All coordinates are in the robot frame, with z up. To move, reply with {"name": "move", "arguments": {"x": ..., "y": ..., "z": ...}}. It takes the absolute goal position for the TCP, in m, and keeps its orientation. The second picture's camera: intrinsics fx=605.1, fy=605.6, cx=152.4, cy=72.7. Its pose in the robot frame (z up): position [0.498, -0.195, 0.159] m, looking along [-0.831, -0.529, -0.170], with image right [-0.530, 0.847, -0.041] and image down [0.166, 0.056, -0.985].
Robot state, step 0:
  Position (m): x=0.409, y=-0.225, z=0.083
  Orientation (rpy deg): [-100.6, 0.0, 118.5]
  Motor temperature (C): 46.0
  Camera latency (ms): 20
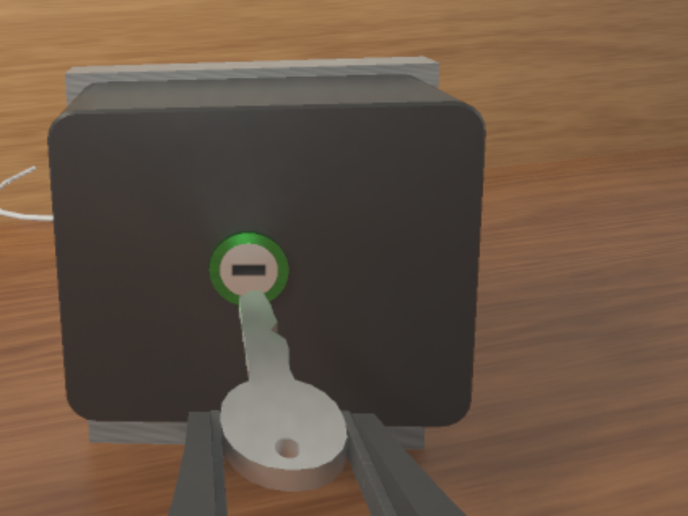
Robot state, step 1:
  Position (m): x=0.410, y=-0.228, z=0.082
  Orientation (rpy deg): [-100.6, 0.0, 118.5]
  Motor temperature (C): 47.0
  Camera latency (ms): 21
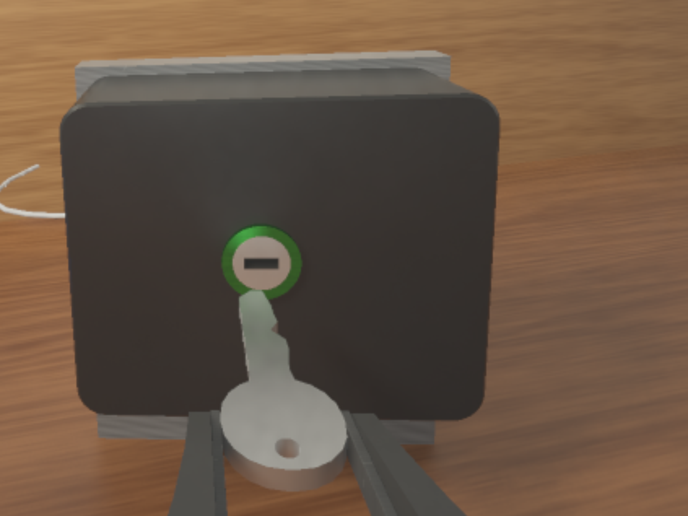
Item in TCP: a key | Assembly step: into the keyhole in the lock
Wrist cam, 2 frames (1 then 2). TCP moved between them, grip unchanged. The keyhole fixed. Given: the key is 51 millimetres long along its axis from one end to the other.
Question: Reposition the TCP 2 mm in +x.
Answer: {"name": "move", "arguments": {"x": 0.412, "y": -0.228, "z": 0.082}}
